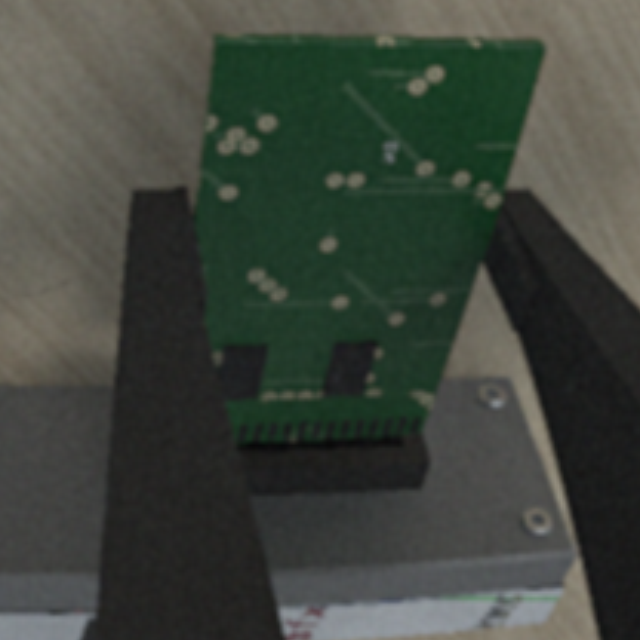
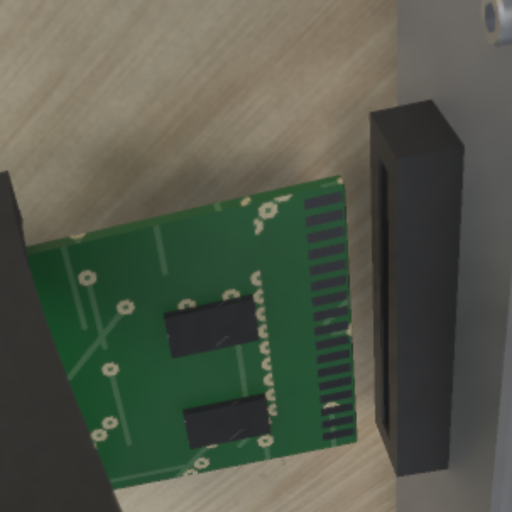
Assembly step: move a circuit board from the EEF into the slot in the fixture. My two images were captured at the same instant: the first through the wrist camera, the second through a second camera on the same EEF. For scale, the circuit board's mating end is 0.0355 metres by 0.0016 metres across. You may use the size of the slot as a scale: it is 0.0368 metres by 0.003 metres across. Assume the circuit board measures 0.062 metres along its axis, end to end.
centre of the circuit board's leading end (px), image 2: [350, 321]
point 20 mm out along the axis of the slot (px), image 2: [202, 344]
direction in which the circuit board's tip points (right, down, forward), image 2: [0.97, -0.21, -0.12]
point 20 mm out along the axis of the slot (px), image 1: [299, 339]
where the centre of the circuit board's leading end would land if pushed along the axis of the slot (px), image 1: [291, 456]
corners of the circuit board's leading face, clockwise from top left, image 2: [340, 174], [345, 182], [358, 442], [354, 433]
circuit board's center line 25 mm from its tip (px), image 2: [121, 369]
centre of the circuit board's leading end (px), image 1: [296, 436]
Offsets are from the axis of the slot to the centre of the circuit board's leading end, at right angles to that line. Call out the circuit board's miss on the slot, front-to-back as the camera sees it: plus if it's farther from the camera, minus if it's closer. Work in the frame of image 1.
-2.0 mm
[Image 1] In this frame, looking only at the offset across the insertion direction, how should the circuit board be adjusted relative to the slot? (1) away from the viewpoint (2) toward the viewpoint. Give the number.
1
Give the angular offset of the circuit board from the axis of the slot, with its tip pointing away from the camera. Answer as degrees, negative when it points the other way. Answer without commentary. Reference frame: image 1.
+2.2
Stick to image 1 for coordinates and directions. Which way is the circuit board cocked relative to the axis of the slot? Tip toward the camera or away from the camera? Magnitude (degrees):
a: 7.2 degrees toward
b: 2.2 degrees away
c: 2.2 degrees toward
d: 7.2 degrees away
b
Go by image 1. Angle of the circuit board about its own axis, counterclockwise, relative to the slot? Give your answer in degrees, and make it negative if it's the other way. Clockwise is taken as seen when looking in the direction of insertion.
+0.6
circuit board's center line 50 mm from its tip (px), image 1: [367, 137]
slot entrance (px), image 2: [384, 311]
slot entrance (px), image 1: [275, 441]
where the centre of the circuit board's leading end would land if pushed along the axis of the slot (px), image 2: [391, 313]
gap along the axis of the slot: 4.3 mm
